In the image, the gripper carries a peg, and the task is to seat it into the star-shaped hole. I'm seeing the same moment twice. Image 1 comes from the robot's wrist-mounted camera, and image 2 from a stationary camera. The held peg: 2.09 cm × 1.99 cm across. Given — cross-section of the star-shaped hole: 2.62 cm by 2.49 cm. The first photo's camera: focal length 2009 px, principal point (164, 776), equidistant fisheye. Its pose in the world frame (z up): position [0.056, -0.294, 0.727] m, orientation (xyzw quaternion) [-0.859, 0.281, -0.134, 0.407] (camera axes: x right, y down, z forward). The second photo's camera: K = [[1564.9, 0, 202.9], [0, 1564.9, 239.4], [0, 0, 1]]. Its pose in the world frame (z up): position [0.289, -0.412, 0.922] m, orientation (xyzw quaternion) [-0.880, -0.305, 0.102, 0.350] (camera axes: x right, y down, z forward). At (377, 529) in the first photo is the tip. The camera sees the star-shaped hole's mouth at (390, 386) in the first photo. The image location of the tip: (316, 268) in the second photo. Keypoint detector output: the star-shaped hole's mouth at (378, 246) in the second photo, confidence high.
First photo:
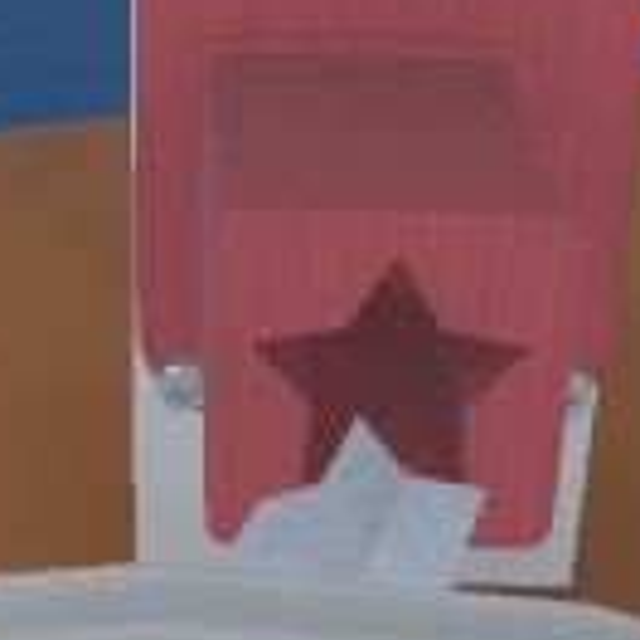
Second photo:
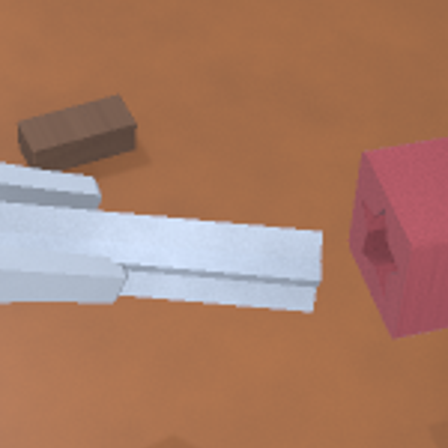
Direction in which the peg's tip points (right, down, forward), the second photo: [0.99, 0.09, 0.07]
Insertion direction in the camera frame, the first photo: [0.00, -0.63, 0.77]
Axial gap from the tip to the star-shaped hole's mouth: 15.0 mm
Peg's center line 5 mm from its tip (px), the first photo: (365, 554)
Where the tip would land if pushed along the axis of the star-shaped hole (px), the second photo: (372, 257)
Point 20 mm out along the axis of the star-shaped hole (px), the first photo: (410, 498)

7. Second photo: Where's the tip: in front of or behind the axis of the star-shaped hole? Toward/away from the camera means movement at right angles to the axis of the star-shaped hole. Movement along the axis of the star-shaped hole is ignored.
Behind

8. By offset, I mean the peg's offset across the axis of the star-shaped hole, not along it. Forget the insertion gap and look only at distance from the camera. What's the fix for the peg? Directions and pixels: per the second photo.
Move it toward the camera.

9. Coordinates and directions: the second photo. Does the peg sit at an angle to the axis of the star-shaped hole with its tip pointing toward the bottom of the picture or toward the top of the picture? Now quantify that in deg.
16° down

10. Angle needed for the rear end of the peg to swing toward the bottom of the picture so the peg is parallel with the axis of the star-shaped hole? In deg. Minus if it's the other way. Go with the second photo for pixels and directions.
16
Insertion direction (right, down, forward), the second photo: [0.96, -0.18, 0.21]

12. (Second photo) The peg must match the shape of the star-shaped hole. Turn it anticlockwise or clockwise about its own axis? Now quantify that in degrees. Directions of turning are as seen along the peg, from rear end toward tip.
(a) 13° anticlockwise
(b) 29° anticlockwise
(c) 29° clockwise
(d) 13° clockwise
d
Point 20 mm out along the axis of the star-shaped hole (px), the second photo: (301, 260)
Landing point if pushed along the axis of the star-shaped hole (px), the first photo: (364, 445)

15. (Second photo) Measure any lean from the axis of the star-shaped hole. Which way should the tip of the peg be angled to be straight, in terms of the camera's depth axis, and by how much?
Away from the camera, 8°

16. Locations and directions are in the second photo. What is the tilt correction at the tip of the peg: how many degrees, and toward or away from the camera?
8° away from the camera
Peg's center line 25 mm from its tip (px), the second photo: (216, 259)
